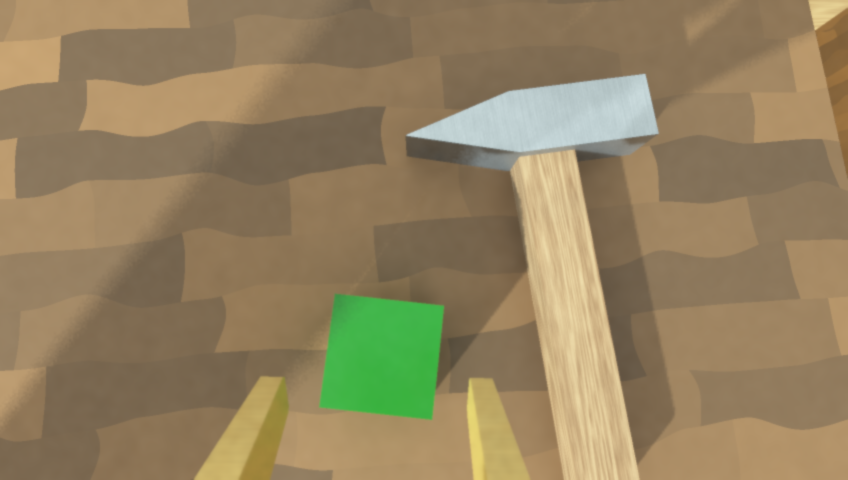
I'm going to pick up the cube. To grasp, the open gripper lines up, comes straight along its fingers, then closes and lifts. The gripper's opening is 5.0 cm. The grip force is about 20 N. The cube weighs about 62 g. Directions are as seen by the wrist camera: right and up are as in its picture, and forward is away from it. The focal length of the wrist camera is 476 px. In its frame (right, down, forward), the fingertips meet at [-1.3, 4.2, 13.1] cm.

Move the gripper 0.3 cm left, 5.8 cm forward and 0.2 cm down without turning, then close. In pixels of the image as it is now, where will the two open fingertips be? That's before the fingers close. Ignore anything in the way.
[320, 349] and [446, 350]

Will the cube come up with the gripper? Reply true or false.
true
